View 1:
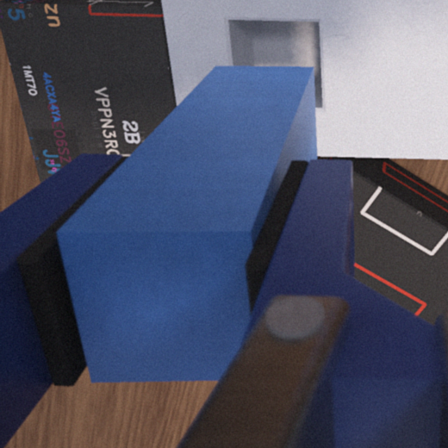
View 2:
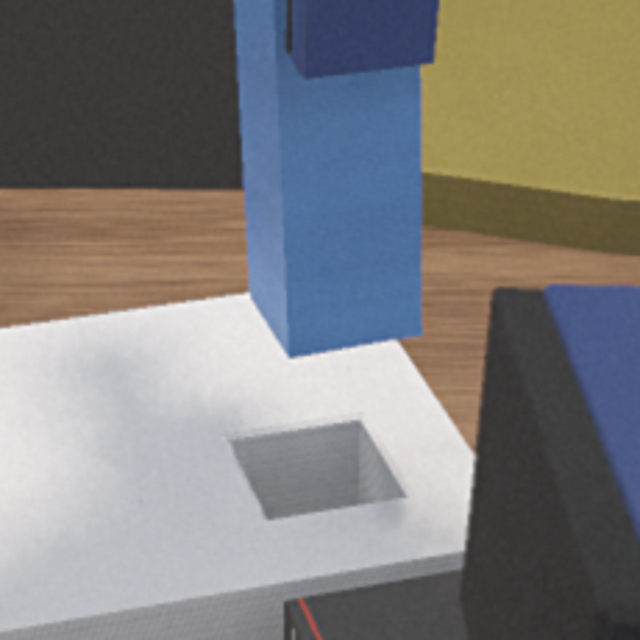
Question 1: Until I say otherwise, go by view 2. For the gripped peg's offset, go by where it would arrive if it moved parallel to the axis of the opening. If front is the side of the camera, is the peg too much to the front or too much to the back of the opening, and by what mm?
Too much to the back, 3.7 mm.

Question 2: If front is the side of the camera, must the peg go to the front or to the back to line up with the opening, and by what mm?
To the front, 3.7 mm.

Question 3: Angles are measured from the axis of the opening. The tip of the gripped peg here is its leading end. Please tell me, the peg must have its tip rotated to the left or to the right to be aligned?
To the left.

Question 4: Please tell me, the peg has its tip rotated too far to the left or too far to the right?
Too far to the right.

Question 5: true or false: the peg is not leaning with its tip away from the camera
true

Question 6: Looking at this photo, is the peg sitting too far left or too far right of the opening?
It's sitting too far right.

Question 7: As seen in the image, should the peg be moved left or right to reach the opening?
Left

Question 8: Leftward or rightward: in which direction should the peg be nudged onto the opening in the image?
Leftward
